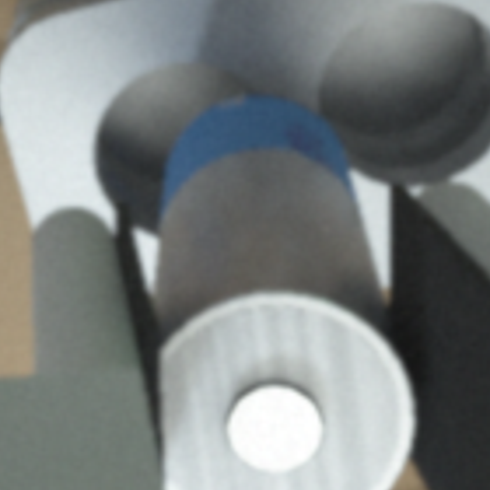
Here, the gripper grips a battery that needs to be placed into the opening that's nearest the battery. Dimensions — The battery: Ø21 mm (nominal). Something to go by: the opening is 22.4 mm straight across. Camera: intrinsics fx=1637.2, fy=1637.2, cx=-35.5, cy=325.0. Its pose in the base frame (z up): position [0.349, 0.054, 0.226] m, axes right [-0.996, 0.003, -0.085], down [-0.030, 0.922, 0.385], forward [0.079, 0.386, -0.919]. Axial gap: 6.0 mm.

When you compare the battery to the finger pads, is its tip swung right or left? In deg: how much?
Right, 7°
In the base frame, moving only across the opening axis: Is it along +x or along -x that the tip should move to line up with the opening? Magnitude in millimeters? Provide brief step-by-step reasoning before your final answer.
Move right ≈ -7.4 mm, along [-0.97, -0.24, 0.00]
Move farther from the camera ≈ -3.4 mm, along [-0.24, 0.97, 0.00]
x: -7.4 × -0.97 + -3.4 × -0.24 = 8.0 mm
Answer: +x, 8.0 mm
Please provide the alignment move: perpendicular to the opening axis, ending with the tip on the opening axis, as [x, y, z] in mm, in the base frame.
[7.9, -1.5, 0.0]
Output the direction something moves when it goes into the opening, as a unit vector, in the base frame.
[0.00, 0.00, -1.00]
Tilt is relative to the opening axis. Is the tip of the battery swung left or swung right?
It's swung right.
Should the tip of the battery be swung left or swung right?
It should be swung left.
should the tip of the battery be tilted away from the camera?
no
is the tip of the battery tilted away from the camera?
yes
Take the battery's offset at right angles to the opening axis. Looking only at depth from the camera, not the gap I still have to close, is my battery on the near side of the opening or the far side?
It's on the far side.
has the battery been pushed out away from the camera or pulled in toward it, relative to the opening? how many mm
pushed out away from the camera, 3.4 mm
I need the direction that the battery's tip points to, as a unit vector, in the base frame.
[-0.06, 0.04, -1.00]
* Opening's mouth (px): (186, 153)
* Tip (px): (256, 182)
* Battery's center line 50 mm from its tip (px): (267, 332)
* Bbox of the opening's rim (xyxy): [93, 62, 280, 241]
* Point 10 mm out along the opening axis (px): (189, 179)
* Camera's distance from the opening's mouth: 19.9 cm
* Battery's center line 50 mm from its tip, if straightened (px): (301, 355)
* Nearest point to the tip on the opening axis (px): (188, 168)
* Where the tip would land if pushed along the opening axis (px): (252, 167)
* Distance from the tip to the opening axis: 8.1 mm
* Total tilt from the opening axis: 4°
